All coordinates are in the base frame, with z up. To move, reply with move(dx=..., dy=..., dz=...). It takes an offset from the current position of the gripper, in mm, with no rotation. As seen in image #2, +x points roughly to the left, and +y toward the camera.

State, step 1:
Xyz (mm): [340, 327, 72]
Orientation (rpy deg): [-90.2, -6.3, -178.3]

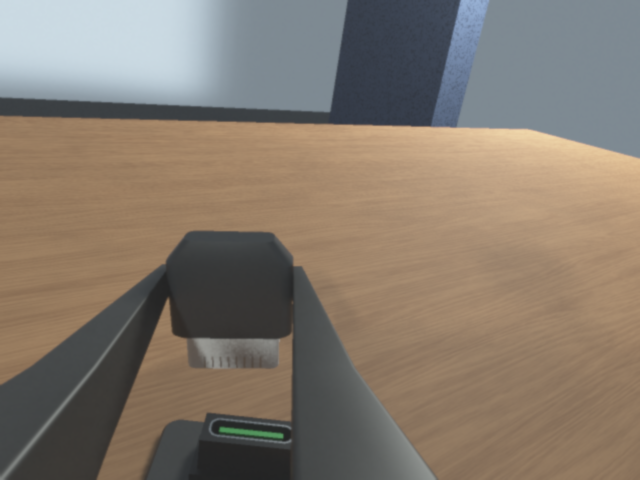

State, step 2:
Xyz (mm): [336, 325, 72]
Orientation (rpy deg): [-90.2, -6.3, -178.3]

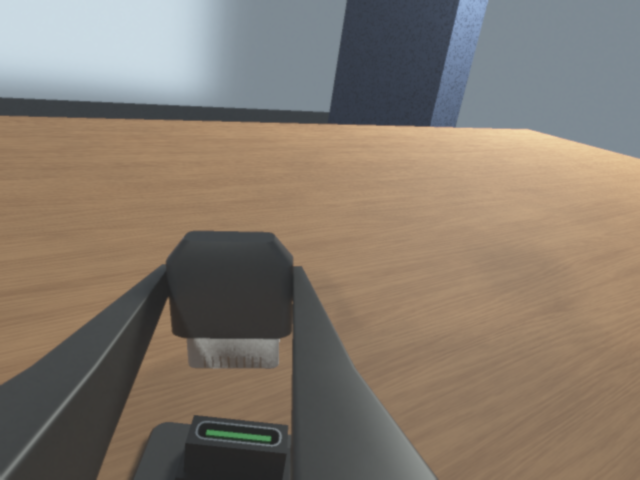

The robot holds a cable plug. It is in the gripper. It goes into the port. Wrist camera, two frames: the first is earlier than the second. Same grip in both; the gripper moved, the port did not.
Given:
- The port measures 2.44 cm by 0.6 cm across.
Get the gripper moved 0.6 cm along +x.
move(dx=6, dy=0, dz=0)
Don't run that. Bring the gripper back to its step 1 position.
move(dx=4, dy=2, dz=0)
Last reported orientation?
[-90.2, -6.3, -178.3]
